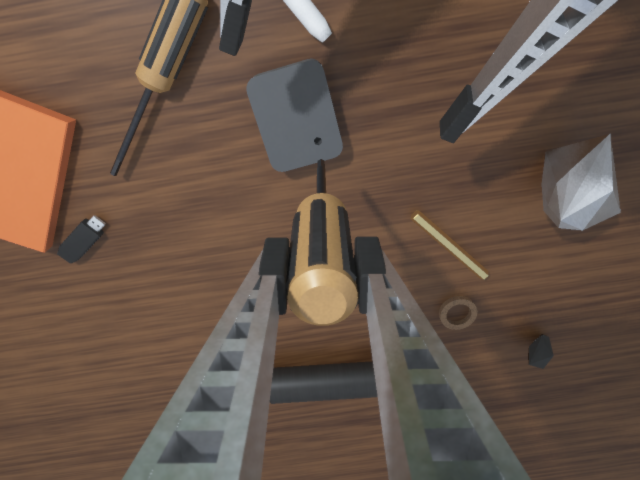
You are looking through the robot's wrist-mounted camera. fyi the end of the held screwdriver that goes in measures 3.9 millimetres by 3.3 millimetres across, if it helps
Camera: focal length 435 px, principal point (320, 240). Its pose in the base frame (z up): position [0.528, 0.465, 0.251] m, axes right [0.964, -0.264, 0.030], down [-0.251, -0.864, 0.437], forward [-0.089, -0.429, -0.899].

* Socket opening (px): (317, 141)
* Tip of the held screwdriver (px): (321, 162)
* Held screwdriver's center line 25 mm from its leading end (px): (321, 182)
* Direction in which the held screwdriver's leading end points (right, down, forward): [0.00, -0.48, 0.88]
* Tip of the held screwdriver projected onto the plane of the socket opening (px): (318, 143)

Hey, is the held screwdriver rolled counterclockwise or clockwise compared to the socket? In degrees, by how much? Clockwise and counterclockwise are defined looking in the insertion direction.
Hard to tell from this view: somewhere between 28 degrees clockwise and 5 degrees counterclockwise. I'd look again from closer, or from another side.

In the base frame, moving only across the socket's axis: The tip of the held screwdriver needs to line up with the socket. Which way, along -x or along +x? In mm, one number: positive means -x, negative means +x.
0.1

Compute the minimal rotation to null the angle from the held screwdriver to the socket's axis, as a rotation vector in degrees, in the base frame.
[-2, 2, 0]

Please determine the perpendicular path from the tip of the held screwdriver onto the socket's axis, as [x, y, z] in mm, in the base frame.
[-0.1, 1.4, 0.0]

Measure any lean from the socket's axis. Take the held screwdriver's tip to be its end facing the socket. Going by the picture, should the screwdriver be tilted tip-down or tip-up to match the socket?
tip-down

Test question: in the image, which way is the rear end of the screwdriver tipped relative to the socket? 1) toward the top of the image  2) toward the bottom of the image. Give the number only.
2

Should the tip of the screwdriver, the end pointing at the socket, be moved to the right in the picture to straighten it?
No

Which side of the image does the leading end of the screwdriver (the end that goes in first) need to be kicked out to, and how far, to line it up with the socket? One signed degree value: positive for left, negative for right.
2°

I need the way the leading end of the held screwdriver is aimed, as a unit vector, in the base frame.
[0.04, 0.04, -1.00]
